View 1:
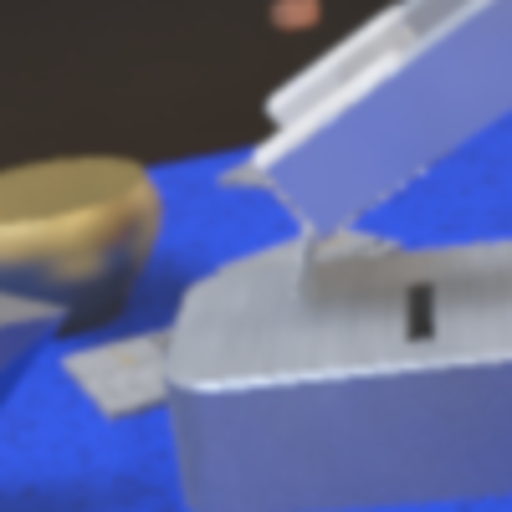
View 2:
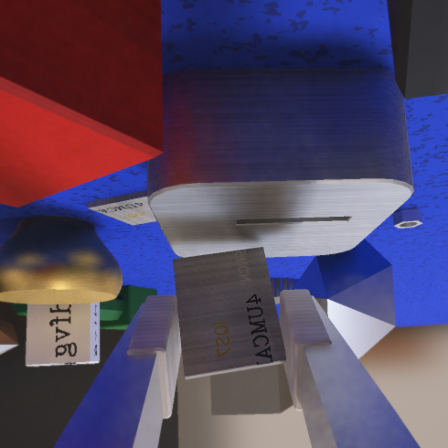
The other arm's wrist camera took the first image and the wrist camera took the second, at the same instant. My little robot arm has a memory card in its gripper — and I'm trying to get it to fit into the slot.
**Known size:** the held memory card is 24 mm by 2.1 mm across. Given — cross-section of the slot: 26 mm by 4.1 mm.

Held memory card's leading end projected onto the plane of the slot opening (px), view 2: x=218, y=243

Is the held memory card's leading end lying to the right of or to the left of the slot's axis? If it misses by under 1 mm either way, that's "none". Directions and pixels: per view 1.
Left

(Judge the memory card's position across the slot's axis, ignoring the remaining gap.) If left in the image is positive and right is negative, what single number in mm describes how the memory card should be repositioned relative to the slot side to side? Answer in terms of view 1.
-18 mm
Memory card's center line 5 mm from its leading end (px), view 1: x=308, y=242
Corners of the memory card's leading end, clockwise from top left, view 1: x=300, y=238, x=312, y=240, x=304, y=302, x=292, y=299

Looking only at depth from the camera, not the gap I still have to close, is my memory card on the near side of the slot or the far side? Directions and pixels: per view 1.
It's on the far side.
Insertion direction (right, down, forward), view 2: [-0.05, -0.98, 0.17]
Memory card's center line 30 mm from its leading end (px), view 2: x=235, y=361
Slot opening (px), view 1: x=420, y=310
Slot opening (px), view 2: x=293, y=220

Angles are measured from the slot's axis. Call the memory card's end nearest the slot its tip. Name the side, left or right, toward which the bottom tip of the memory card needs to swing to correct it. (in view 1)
right

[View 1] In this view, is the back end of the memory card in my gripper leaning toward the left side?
No
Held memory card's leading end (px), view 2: x=218, y=254
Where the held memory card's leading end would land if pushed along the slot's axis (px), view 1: x=304, y=285

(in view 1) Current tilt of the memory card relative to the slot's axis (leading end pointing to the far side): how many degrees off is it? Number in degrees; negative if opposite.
8
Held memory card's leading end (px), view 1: x=302, y=269
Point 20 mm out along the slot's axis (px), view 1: x=406, y=190

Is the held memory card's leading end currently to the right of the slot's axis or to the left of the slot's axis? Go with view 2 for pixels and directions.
Left

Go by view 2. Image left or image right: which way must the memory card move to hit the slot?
Image right

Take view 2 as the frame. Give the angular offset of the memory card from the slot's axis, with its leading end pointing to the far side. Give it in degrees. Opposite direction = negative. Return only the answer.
19

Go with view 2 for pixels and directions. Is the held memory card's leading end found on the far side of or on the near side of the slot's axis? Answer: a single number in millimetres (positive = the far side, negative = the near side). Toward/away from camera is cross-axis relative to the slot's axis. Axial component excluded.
18
